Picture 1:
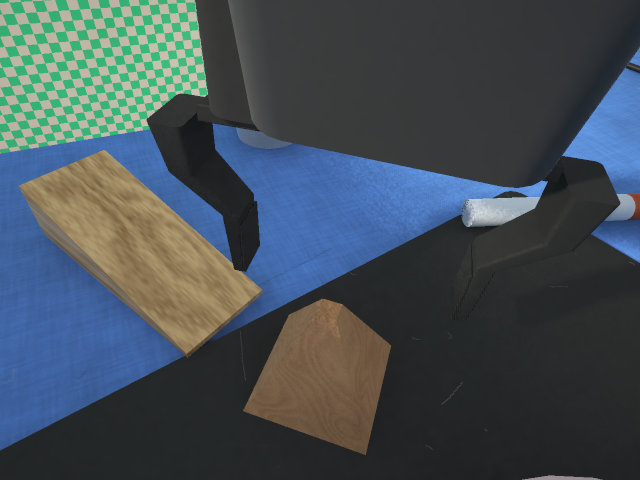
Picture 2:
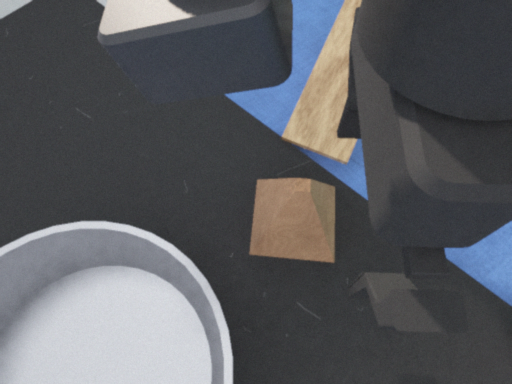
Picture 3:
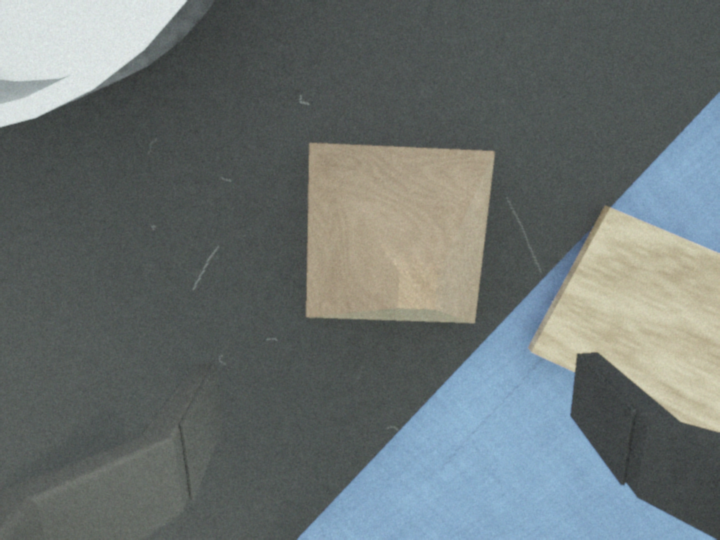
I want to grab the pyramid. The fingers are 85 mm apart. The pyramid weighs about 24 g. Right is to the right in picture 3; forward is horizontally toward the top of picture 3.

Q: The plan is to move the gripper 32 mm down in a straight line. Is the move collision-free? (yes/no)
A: no
